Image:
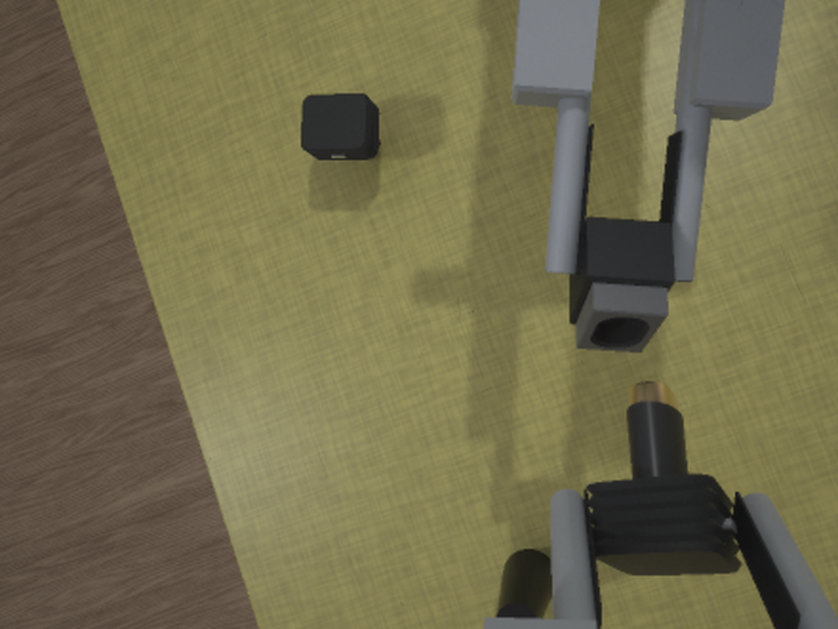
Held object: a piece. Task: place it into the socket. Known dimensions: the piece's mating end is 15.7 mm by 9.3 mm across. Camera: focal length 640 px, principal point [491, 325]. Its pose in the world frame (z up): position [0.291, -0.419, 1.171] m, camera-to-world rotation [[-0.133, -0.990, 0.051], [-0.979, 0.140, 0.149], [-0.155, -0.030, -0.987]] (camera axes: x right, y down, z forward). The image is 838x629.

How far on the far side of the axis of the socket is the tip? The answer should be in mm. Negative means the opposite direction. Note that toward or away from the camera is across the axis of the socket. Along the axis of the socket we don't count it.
6.7

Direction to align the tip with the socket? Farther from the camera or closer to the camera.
closer

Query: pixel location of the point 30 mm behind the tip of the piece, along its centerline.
[664, 524]

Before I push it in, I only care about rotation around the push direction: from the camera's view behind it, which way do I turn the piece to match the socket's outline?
Clockwise

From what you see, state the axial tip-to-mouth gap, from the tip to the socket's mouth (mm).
12.8 mm

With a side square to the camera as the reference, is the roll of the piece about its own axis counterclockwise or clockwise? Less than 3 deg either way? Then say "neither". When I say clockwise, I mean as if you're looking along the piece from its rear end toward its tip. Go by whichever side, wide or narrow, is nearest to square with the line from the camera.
counterclockwise

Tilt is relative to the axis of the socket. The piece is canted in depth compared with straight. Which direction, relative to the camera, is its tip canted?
Away from the camera

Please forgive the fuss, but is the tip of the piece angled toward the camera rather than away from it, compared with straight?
No

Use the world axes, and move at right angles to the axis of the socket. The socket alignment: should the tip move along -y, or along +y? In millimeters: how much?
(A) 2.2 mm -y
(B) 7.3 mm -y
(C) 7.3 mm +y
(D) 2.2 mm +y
C

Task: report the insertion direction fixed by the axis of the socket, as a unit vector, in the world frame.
[0.92, -0.12, -0.38]

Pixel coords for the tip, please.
[652, 393]

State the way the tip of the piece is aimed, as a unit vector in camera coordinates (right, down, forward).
[0.04, -0.88, 0.48]

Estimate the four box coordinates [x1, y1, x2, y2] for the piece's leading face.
[630, 381, 675, 404]

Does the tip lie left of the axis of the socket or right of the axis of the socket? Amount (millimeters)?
right, 7.2 mm

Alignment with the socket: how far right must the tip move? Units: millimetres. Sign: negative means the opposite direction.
-7.2

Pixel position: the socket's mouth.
[619, 333]

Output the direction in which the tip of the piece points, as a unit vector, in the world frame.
[0.89, -0.09, -0.45]

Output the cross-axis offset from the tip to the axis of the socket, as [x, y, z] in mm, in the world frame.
[3.3, 7.3, 5.7]

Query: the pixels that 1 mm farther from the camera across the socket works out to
1.7

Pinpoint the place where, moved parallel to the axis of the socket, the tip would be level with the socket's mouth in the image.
[650, 343]

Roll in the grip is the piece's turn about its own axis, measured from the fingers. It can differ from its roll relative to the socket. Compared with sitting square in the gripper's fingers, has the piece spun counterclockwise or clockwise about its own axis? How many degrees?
counterclockwise, 24 deg

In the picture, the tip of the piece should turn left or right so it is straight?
right

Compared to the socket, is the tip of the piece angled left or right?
Left.
